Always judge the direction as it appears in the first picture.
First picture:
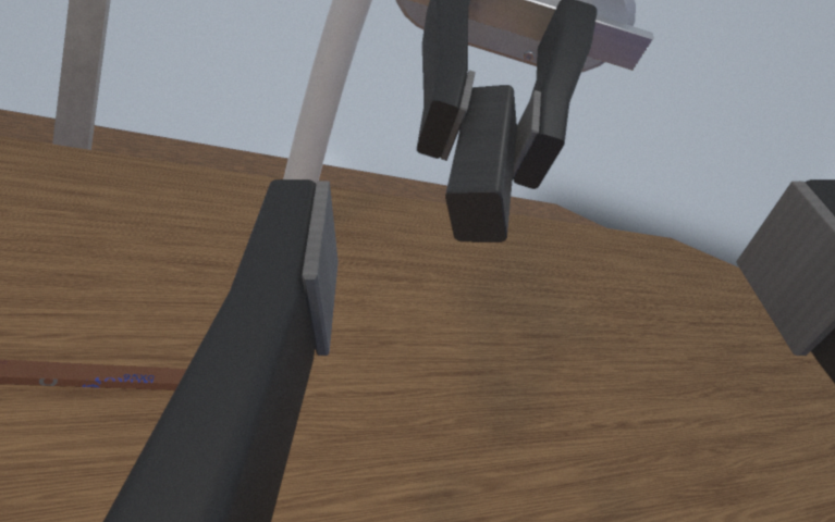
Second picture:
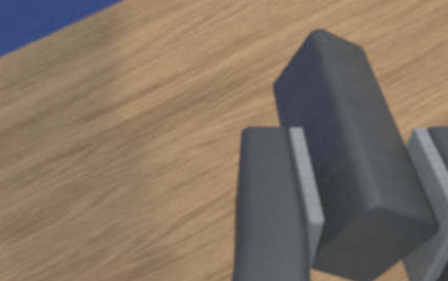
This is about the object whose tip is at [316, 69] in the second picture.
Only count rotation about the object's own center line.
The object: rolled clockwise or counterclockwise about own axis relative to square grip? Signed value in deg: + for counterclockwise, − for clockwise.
25
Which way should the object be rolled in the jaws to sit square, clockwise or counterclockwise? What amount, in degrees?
25 deg clockwise
